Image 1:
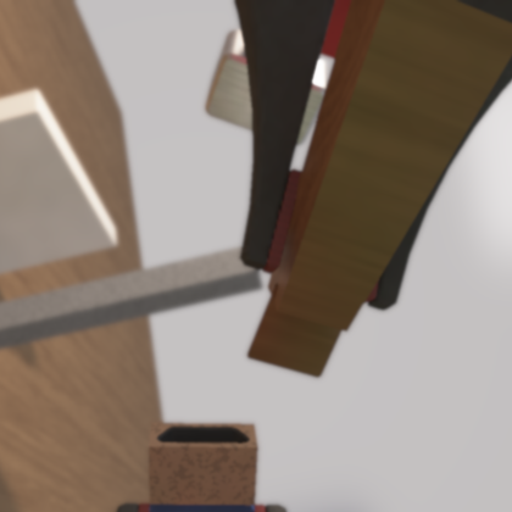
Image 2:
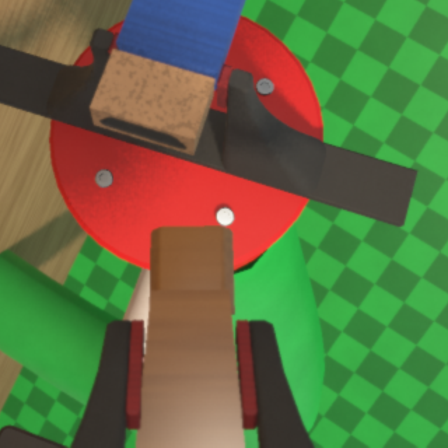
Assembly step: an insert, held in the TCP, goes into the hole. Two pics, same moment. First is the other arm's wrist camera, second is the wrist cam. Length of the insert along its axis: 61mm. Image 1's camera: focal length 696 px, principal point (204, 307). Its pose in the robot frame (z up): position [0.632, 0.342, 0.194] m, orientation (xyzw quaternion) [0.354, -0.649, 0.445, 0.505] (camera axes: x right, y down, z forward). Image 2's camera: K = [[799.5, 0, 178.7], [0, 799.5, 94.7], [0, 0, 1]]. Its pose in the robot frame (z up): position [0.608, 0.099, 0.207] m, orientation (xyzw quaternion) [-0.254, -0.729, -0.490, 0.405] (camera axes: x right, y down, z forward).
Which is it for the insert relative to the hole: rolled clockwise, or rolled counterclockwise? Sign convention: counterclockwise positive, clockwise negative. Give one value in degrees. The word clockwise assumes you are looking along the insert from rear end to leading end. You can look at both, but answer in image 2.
4
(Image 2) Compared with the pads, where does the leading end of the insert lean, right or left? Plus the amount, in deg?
0°
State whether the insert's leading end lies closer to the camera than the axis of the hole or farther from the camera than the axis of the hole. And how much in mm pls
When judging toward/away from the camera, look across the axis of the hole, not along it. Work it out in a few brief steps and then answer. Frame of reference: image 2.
Image 2: leading end at (191, 227), hole at (142, 131)
Image 1: leading end at (281, 364), hole at (203, 434)
Let g be the gap along the axis, d the offset away from image 2's camera, and s the offset to the right in image 2
s ≈ 13.4 mm
In image 2 it looks 12.4 mm out along the axis: 0.95 g + 0.32 d - 0.02 s = 12.4
In image 1 it looks 12.3 mm out along the axis: 0.86 g - 0.51 d - 0.04 s = 12.3
Solving: g = 13.9 mm, d = -1.7 mm
Final answer: 1.7 mm closer
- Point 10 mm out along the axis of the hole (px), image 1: (204, 385)
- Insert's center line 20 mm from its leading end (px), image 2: (191, 351)
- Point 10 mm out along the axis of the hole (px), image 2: (123, 183)
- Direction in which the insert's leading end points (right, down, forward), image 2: [0.00, -0.93, 0.38]
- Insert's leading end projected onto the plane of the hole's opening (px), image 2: (215, 153)
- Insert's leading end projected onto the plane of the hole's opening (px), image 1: (277, 434)
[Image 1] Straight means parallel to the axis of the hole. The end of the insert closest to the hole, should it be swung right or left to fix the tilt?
It should be swung right.
